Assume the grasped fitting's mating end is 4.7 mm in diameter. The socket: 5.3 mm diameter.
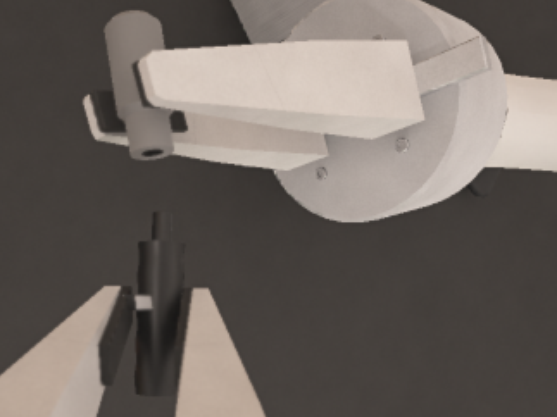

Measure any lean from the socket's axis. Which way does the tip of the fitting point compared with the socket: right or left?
Right
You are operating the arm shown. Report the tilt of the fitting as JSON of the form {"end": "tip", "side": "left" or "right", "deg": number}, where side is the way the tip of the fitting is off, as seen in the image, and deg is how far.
{"end": "tip", "side": "right", "deg": 10.4}
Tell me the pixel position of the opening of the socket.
(152, 152)
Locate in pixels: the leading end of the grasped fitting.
(162, 213)
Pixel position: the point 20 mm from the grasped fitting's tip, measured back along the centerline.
(160, 297)
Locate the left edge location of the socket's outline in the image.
(141, 154)
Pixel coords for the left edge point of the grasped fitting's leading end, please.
(152, 212)
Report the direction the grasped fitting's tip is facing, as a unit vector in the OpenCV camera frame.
[0.03, -1.00, 0.02]
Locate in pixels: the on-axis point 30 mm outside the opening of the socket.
(172, 278)
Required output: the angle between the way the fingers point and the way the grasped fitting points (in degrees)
64.3
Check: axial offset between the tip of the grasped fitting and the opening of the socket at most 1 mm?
No
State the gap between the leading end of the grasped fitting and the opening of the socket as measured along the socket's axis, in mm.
14
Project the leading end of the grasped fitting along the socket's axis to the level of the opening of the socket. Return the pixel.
(153, 154)
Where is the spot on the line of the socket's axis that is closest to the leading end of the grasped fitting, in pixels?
(161, 212)
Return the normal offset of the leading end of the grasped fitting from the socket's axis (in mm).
1
